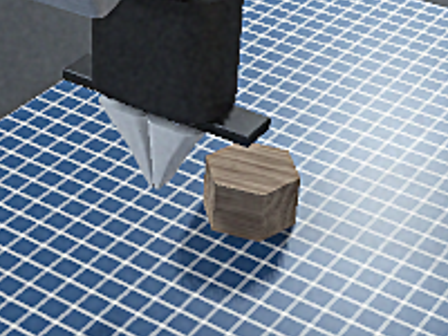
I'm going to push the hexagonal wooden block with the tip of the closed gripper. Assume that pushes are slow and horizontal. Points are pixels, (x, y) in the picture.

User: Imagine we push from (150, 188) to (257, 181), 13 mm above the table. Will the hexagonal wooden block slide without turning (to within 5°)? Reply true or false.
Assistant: false
